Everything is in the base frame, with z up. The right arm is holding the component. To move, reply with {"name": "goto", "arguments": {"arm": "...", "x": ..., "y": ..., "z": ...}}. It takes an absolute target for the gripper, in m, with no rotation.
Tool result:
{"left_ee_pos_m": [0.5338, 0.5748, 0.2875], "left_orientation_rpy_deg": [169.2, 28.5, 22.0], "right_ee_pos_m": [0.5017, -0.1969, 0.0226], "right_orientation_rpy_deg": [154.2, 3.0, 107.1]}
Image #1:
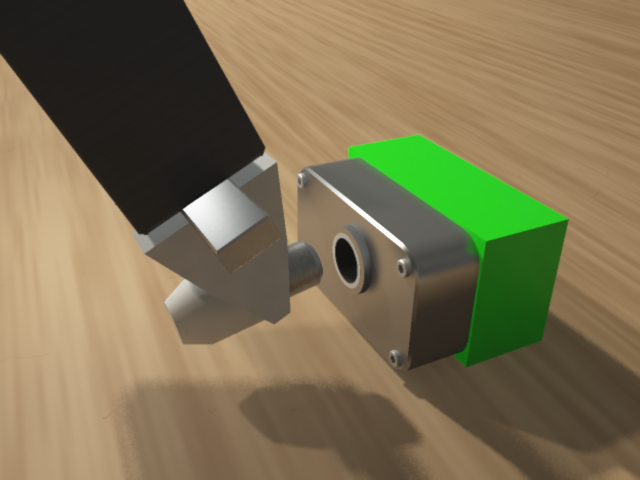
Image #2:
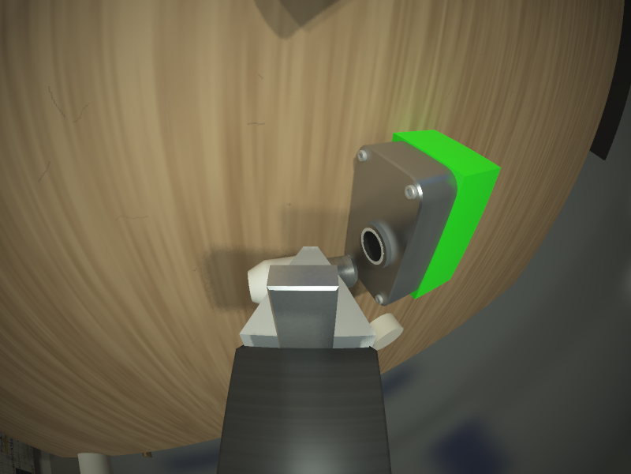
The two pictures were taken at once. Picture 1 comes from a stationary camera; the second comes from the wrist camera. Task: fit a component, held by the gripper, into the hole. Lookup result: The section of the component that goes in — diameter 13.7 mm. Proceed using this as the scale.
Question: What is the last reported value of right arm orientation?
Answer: [154.2, 3.0, 107.1]
